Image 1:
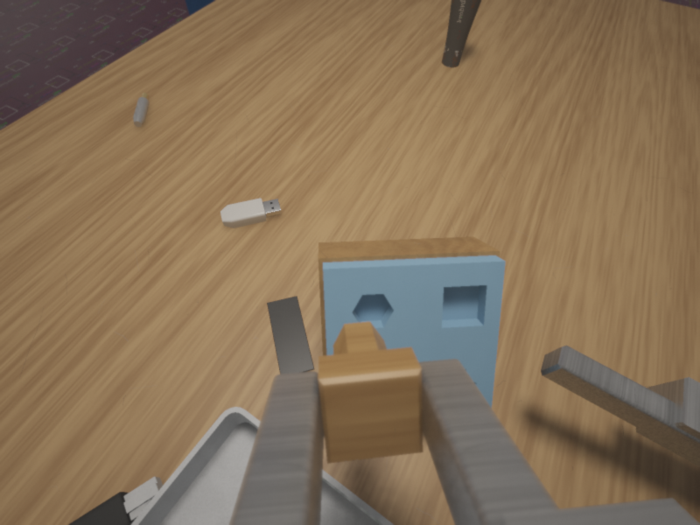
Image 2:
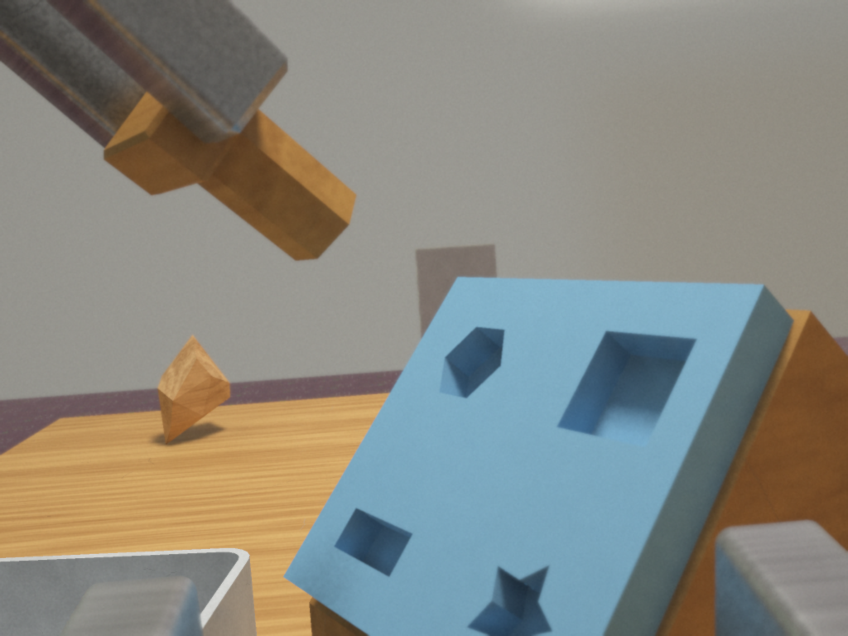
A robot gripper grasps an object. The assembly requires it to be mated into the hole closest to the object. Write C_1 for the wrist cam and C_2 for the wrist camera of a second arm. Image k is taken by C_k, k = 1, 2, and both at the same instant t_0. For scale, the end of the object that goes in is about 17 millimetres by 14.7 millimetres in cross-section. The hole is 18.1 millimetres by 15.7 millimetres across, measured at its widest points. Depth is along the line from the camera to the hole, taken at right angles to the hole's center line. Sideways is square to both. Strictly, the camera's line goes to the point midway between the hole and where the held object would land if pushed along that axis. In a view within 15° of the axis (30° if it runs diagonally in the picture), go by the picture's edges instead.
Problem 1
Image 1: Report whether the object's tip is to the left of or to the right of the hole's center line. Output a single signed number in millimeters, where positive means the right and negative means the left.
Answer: -8.2

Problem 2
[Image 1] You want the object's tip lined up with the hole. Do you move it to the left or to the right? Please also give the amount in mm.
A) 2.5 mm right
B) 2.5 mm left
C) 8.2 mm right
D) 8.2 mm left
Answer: C

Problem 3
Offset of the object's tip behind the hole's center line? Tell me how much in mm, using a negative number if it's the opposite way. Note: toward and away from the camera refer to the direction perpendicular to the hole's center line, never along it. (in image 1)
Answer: -7.1

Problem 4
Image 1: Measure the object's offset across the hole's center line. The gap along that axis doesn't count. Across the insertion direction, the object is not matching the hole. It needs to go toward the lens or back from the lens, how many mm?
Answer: Back from the lens, 7.1 mm.

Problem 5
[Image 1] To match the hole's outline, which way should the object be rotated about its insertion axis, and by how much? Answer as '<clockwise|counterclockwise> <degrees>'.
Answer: clockwise 3
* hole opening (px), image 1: (373, 311)
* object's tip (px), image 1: (358, 342)
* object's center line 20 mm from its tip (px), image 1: (365, 377)
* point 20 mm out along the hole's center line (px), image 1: (379, 332)
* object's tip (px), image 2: (325, 228)
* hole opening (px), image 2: (471, 361)
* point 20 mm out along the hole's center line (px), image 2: (402, 303)
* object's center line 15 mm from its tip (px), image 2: (265, 177)
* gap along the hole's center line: 37.0 mm
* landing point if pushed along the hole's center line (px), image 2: (455, 336)
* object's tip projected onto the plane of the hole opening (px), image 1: (350, 301)

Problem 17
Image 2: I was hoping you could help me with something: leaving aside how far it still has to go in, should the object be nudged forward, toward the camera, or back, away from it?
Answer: forward

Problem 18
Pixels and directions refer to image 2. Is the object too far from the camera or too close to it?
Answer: Too far from the camera, by 10.7 mm.
